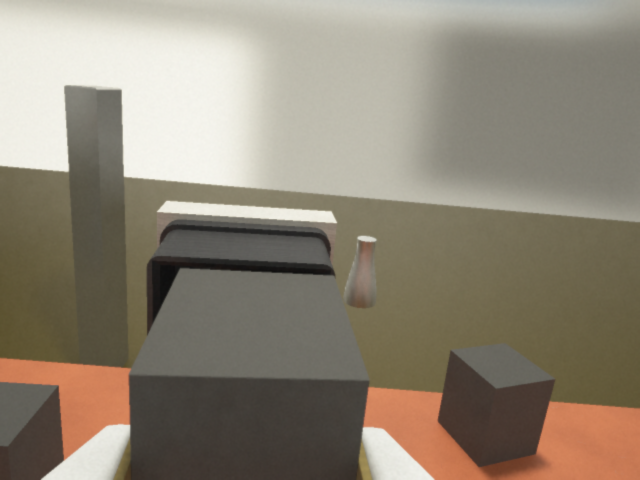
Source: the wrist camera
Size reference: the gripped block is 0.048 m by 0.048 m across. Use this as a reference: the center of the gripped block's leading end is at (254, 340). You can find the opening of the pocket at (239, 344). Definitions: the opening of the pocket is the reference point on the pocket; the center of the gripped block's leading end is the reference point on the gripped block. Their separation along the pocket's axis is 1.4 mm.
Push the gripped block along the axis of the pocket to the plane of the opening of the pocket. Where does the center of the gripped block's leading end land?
(254, 338)
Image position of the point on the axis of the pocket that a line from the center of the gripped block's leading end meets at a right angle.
(239, 346)
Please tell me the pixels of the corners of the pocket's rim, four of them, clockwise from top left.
(158, 266), (324, 275), (310, 412), (159, 409)
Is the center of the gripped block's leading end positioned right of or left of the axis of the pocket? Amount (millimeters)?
4.8 mm right
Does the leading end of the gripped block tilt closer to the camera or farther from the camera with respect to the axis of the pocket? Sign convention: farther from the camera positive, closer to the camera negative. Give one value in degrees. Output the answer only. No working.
0.0
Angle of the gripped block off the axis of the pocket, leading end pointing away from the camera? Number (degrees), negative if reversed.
0.0
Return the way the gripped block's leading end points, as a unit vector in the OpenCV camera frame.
[-0.10, -0.30, 0.95]
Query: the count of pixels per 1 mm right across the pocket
3.1
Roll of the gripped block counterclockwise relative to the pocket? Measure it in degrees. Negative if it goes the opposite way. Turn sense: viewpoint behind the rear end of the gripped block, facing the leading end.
0.0
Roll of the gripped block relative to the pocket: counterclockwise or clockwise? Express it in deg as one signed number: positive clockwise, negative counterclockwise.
0.0
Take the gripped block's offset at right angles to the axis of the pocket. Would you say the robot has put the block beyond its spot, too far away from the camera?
No
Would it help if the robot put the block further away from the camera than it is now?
Yes
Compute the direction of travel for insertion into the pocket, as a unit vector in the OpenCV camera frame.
[-0.10, -0.30, 0.95]
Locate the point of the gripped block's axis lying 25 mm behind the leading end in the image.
(252, 383)
